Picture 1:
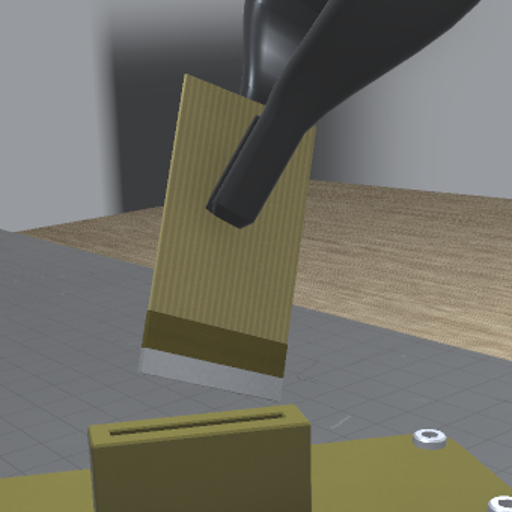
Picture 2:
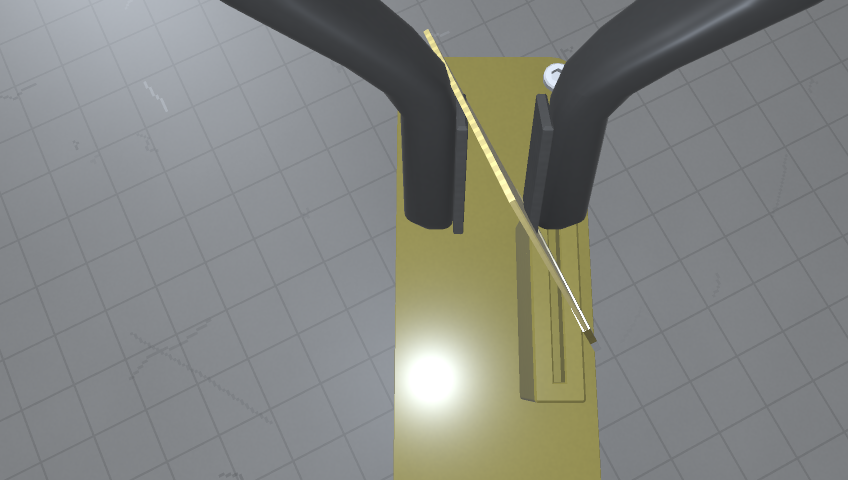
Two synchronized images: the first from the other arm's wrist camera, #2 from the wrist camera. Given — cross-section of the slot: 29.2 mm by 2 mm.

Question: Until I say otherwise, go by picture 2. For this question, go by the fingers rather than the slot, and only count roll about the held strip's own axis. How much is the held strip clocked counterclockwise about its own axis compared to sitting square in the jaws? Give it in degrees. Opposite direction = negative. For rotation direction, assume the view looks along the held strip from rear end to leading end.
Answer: 19
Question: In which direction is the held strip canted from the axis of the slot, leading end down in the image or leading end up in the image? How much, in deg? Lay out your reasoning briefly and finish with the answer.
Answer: Leading end at (561, 279)
30 mm back along its center line: (513, 193)
If it were straight, that would be at (605, 245)
The difference has a component of 57.6 px up in the image
At about 7.38 px/mm, that's 57.6 / 7.38 = 7.8 mm
Its rear end leans asin(7.8 / 30) = 15° that way, so its leading end points down in the image
Final answer: 15 deg down
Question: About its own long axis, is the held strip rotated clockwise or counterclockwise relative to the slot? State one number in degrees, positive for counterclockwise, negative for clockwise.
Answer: 23
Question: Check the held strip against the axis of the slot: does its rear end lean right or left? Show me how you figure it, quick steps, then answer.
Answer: Leading end at (561, 279)
30 mm back along its center line: (513, 193)
If it were straight, that would be at (605, 245)
The difference has a component of 85.2 px left
At about 7.58 px/mm, that's 85.2 / 7.58 = 11.2 mm
Its rear end leans asin(11.2 / 30) = 22° that way, so its leading end points right
Final answer: Left
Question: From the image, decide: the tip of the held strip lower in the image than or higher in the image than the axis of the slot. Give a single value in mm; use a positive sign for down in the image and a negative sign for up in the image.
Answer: -2.7
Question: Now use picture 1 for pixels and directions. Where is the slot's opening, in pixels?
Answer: (197, 423)
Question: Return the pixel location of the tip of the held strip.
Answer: (211, 387)
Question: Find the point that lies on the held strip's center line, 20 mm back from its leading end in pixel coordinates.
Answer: (228, 269)
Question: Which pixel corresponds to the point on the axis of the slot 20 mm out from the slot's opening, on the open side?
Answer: (191, 307)
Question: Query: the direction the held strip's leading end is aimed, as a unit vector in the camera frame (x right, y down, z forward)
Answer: [-0.16, 0.98, -0.13]
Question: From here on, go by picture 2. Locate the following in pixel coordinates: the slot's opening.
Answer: (556, 299)
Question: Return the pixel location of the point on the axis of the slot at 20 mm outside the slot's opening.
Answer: (580, 283)
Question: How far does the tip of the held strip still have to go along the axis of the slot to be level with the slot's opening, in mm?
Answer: 6.0 mm
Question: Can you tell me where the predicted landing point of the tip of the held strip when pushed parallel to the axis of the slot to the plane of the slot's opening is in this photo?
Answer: (555, 284)
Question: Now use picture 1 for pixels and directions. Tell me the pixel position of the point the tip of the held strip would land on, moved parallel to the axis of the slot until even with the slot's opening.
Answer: (213, 421)
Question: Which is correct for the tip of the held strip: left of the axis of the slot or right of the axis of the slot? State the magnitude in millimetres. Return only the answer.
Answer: 2.7 mm right
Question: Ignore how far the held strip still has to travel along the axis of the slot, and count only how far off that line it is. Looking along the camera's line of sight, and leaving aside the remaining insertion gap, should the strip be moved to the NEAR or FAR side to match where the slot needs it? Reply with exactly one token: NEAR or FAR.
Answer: NEAR
